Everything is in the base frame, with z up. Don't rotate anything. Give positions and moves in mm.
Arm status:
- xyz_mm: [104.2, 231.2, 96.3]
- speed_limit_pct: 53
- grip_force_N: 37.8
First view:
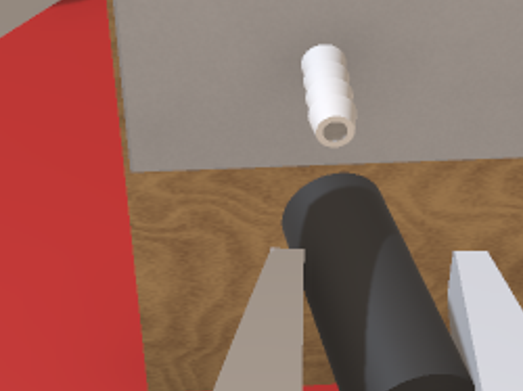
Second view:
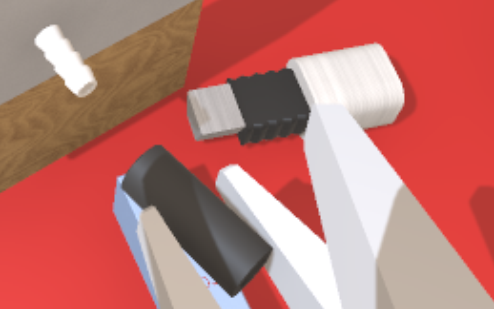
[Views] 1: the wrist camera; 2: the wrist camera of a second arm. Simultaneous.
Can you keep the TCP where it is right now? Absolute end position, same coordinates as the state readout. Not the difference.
[104.2, 231.2, 96.3]

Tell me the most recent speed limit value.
53%
